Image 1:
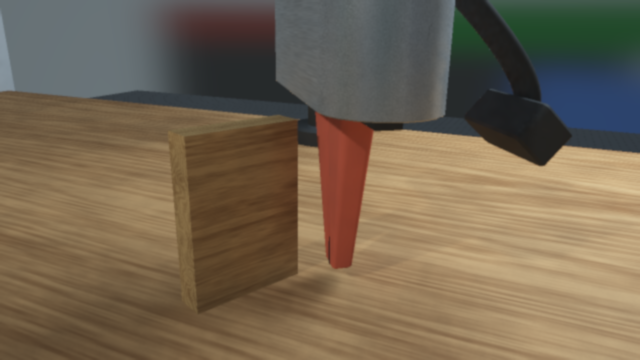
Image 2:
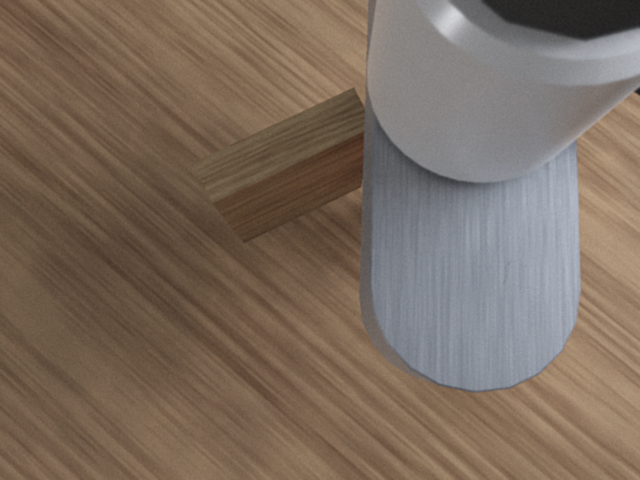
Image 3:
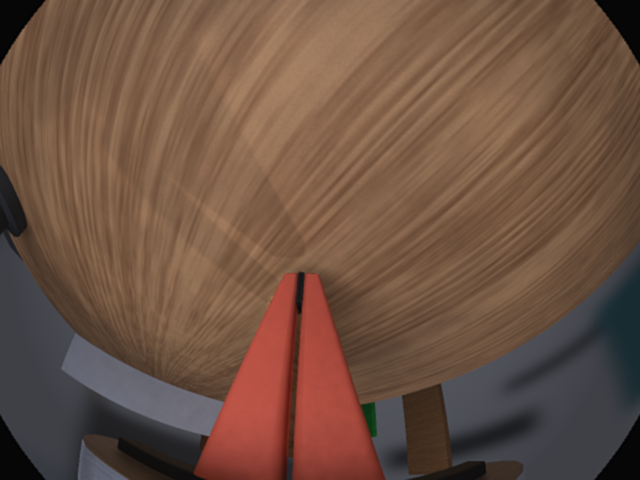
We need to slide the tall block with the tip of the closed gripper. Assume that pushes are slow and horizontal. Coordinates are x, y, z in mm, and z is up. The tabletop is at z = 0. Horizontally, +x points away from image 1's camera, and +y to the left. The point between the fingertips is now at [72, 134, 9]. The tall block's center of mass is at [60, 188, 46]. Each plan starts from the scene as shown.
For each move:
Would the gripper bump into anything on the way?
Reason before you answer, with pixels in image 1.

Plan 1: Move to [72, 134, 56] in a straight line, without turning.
Path of the gripper's tip: [338, 262] to [340, 186]
Height above the table: 9 mm to 56 mm
Nothing is in the way.
Answer: No

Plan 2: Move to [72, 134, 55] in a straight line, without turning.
Path of the gripper's tip: [338, 262] to [340, 188]
Height above the table: 9 mm to 55 mm
Nothing is in the way.
Answer: No

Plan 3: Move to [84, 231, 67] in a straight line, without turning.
Path of the gripper's tip: [338, 262] to [167, 159]
Height above the table: 9 mm to 67 mm
After 18 mm, a finger hits the tall block at [297, 119].
Answer: Yes

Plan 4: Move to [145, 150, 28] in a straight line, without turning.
Path of the gripper's tip: [338, 262] to [313, 190]
Height above the table: 9 mm to 28 mm
Nothing is in the way.
Answer: No
